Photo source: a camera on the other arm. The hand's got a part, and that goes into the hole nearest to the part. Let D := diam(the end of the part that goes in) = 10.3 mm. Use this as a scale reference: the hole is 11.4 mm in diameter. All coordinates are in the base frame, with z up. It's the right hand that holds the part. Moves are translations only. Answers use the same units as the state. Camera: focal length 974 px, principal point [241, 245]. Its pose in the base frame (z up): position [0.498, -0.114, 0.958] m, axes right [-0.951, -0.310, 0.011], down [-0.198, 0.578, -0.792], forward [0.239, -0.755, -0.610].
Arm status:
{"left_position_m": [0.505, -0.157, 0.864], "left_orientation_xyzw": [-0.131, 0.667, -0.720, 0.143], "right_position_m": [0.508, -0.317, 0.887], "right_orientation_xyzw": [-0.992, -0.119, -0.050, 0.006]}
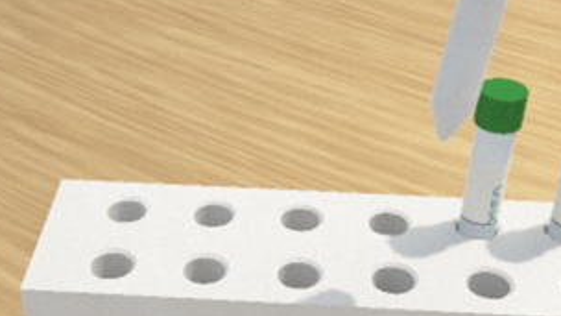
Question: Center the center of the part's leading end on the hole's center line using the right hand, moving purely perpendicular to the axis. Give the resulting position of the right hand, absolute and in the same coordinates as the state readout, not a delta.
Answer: [0.515, -0.313, 0.887]
